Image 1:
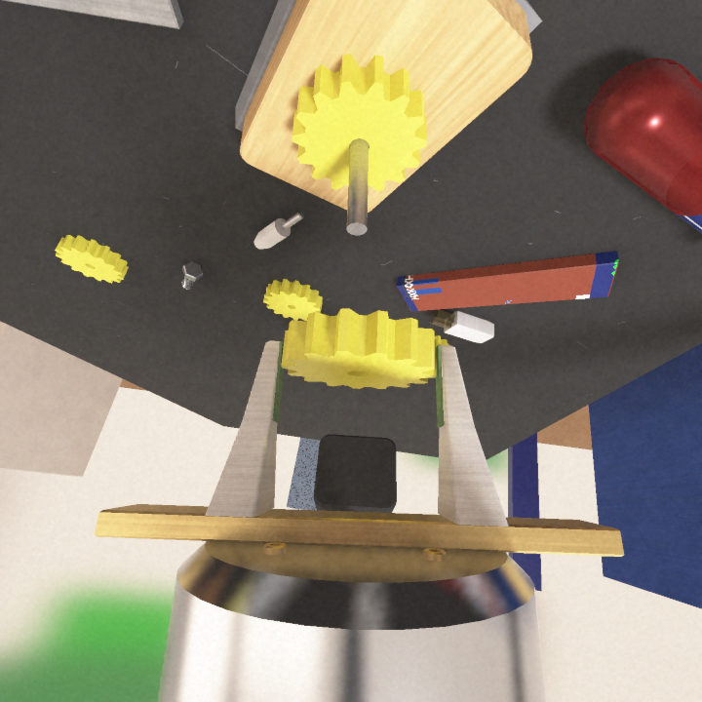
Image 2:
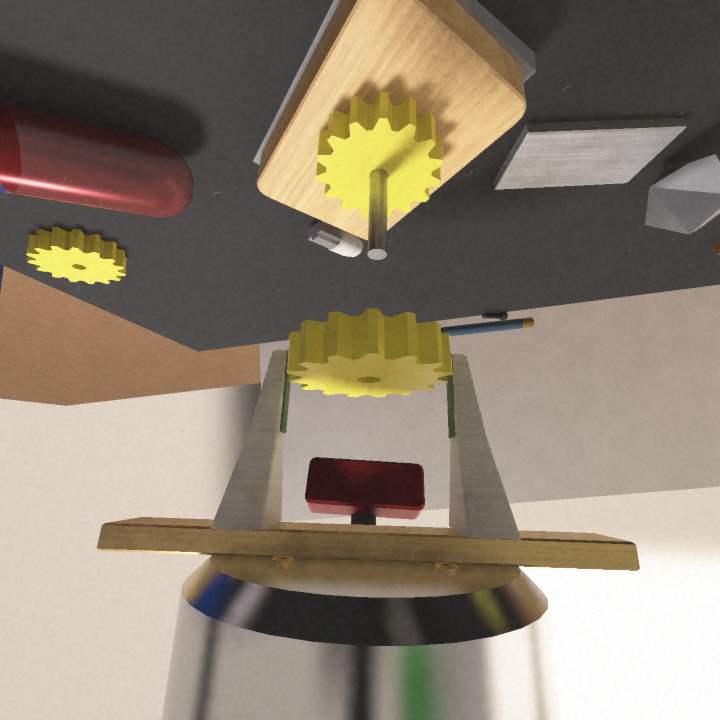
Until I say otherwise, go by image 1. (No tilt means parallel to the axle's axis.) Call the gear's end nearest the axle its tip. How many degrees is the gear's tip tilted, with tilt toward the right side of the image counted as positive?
2°
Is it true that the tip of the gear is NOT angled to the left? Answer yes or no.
yes
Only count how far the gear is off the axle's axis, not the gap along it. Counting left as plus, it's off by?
-2.0 mm
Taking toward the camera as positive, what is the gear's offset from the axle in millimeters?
-6.8 mm
